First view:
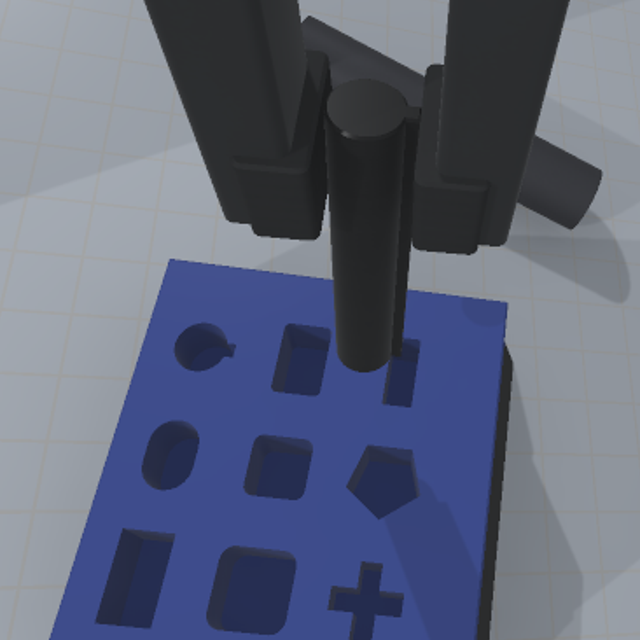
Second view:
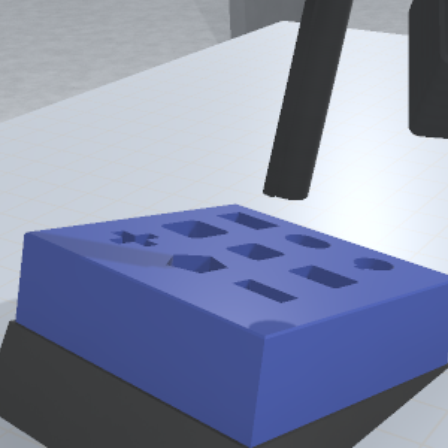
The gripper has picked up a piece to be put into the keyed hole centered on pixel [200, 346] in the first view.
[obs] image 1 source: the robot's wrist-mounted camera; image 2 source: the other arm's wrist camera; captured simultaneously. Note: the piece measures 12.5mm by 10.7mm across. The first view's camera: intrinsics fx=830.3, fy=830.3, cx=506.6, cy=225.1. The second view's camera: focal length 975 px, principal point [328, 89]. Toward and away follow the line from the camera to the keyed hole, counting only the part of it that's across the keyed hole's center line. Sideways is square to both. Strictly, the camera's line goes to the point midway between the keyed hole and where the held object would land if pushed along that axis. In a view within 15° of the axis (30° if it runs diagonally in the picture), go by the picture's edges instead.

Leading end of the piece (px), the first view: [364, 347]
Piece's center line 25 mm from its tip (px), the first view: [365, 280]
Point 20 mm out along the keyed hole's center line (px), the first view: [179, 311]
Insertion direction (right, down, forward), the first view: [-0.12, 0.47, 0.88]
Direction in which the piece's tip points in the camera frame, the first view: [-0.14, 0.57, 0.81]
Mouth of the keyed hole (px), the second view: [373, 264]
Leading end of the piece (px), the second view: [285, 192]
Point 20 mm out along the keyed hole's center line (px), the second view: [383, 191]
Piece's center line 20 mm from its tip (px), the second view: [303, 112]
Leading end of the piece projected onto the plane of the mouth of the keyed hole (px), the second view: [273, 281]
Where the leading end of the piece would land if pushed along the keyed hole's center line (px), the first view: [368, 382]

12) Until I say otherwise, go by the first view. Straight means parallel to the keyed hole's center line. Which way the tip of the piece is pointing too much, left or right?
It points too much to the left.

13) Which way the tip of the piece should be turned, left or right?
It should be turned to the right.

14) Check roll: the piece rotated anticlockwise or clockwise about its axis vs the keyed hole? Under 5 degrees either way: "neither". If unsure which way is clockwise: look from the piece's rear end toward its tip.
neither

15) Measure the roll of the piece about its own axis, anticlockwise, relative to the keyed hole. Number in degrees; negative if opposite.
+3

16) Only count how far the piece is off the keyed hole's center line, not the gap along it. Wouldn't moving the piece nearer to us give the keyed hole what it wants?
No

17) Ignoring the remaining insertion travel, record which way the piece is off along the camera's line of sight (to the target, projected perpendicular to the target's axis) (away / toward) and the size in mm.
Toward, 21.3 mm

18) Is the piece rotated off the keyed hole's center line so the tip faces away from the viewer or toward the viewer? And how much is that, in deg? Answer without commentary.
6 degrees toward

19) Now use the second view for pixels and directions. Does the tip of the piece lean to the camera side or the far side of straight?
It leans to the far side, by 5°.
